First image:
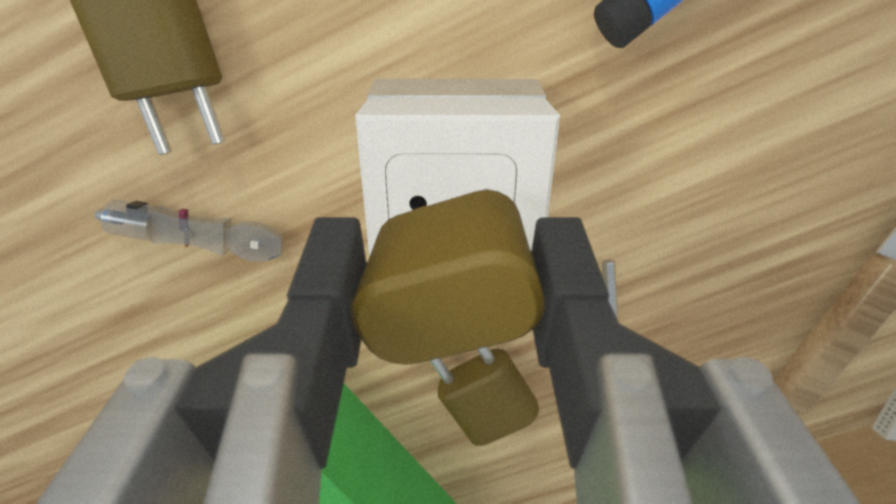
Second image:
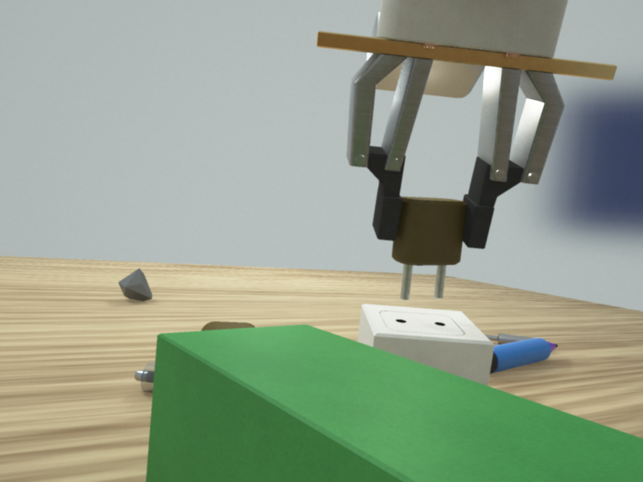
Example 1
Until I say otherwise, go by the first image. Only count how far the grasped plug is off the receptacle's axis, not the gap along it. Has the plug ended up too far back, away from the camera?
No
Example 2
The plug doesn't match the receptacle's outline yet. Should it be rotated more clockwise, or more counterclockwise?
It should be rotated more clockwise.
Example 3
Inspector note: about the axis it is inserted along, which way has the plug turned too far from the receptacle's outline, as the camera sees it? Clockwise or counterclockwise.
counterclockwise
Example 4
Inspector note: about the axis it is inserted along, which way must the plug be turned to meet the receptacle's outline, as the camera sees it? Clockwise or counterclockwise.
clockwise
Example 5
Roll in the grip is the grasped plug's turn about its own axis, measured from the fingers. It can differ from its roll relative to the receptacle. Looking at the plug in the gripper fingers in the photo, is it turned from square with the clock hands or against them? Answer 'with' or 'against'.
against
